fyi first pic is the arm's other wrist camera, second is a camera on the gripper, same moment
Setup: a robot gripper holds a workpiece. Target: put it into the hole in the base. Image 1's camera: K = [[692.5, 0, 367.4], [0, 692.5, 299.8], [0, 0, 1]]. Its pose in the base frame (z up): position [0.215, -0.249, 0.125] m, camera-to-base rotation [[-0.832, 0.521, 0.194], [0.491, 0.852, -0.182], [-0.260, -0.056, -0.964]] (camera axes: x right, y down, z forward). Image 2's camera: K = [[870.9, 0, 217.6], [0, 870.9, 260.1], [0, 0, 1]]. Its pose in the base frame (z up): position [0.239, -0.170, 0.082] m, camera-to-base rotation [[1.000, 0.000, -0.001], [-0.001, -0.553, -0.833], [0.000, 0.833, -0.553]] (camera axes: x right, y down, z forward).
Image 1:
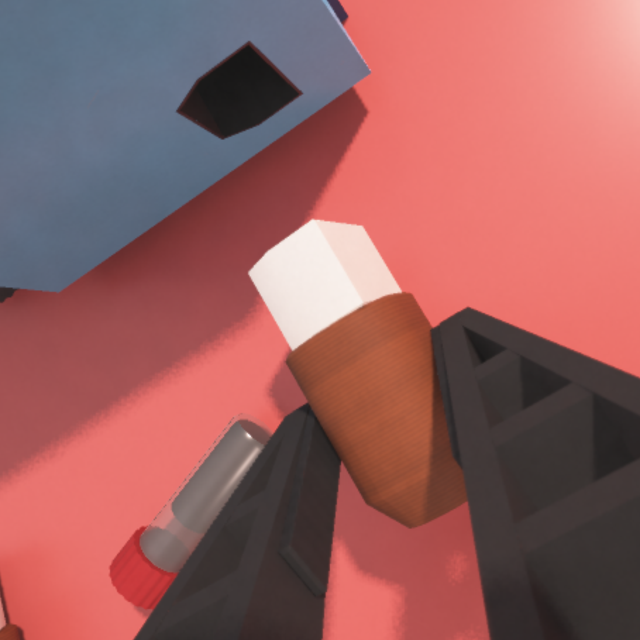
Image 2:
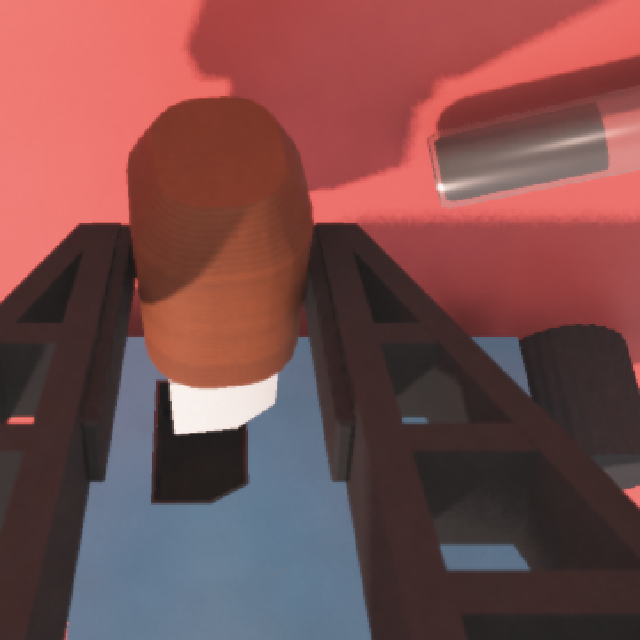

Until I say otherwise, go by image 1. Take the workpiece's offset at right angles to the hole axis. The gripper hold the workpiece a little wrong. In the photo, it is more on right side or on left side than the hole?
Left side
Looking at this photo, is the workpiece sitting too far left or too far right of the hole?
It's sitting too far left.
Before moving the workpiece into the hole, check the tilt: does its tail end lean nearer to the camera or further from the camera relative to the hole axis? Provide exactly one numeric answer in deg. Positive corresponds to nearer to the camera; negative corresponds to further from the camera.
-4
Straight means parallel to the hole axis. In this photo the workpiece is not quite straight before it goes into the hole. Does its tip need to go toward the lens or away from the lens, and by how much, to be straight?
Away from the lens, 4°
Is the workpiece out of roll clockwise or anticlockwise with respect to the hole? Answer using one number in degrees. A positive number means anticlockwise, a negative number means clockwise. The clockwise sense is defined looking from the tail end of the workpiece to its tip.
+7
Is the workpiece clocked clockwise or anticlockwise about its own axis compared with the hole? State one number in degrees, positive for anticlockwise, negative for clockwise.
+7
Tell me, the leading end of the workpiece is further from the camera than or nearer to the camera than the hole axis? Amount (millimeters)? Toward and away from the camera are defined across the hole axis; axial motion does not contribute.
further, 1.2 mm
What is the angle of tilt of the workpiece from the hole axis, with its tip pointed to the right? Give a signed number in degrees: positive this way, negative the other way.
-1
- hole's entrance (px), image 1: (239, 98)
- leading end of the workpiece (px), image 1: (303, 247)
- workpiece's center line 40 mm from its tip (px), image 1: (440, 480)
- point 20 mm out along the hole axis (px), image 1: (299, 203)
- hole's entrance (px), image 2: (200, 440)
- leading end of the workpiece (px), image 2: (217, 365)
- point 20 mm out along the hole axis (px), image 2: (198, 387)
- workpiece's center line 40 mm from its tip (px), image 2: (217, 168)
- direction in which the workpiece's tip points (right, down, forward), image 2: [0.00, 0.60, 0.80]
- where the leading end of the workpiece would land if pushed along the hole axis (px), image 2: (218, 436)
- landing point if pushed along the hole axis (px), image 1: (226, 110)
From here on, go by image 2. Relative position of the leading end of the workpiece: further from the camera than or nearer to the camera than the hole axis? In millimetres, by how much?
further, 0.5 mm
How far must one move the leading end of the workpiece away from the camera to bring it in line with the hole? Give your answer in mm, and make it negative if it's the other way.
-0.5
